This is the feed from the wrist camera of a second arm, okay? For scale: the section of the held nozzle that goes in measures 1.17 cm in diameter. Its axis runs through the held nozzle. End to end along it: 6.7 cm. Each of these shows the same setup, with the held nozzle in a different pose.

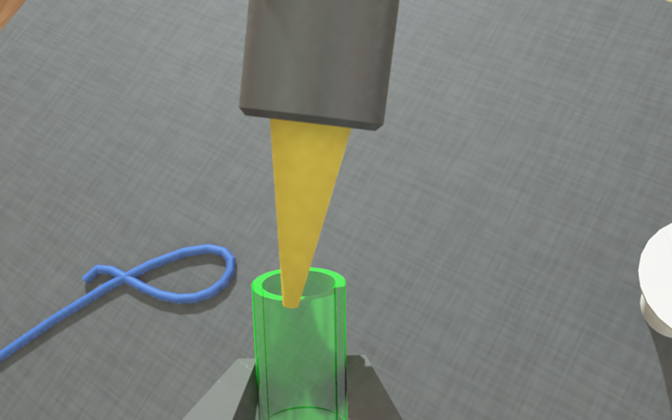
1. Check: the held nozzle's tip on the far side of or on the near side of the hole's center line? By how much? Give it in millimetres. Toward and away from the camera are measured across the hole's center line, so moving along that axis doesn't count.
Near side, 10.2 mm

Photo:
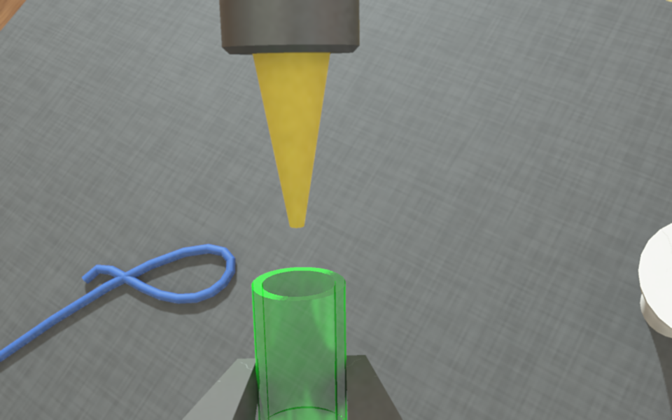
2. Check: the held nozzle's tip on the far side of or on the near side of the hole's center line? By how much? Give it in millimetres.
0.0 mm

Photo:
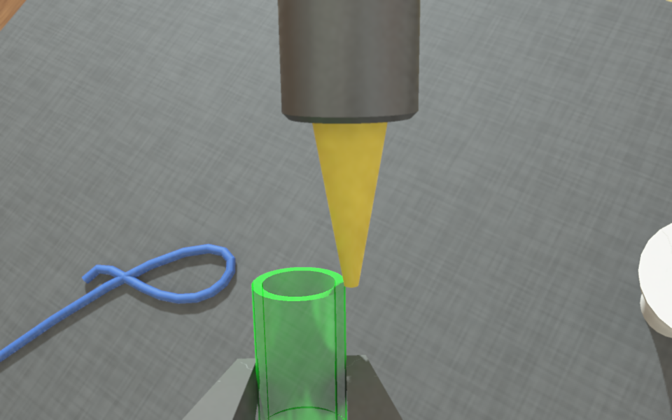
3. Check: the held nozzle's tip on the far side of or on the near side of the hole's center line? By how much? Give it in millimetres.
Near side, 1.9 mm

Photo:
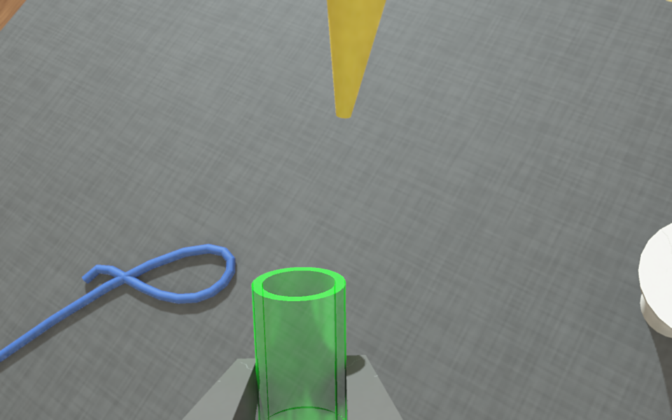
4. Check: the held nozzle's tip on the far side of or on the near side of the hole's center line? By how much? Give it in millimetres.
Far side, 0.5 mm

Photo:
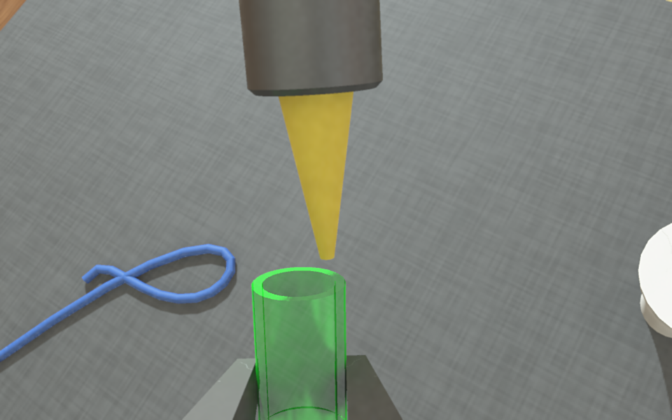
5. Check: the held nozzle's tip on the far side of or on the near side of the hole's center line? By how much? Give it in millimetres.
Far side, 0.1 mm

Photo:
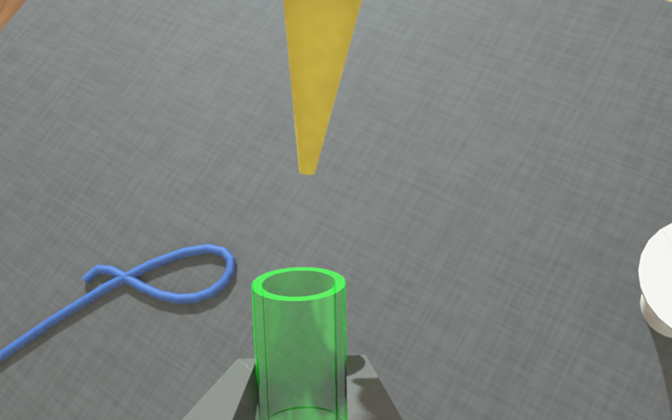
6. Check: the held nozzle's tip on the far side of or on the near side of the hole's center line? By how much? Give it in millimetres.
Near side, 5.0 mm
